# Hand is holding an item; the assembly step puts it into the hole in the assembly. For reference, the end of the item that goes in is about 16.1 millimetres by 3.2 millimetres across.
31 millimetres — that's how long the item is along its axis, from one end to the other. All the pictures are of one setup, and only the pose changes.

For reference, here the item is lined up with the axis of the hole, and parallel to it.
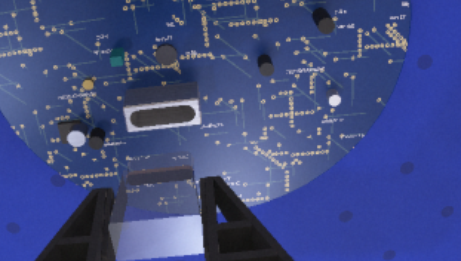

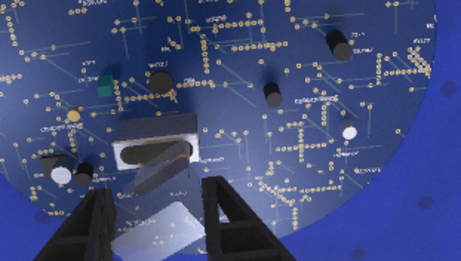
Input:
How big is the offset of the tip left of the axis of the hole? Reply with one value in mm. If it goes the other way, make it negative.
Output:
-1.6

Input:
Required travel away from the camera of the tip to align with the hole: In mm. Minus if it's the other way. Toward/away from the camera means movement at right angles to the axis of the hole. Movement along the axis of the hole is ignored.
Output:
-1.6

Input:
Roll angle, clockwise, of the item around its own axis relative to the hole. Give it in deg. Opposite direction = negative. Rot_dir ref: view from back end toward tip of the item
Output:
-31

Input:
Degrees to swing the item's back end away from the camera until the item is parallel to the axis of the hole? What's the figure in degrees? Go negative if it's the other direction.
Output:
0
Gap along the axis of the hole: 0.3 mm

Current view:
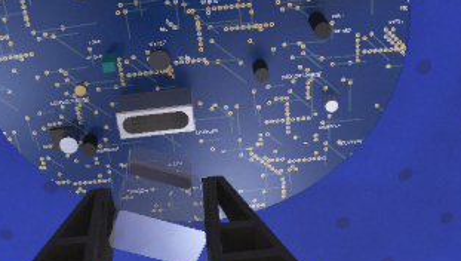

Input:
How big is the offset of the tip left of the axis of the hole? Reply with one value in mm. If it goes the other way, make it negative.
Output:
-1.7

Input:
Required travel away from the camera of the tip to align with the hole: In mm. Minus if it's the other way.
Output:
+0.4

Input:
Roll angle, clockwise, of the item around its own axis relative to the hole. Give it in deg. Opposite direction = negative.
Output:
+26

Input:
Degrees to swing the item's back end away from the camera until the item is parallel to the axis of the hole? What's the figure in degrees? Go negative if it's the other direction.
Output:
-1
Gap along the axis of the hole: 18.3 mm
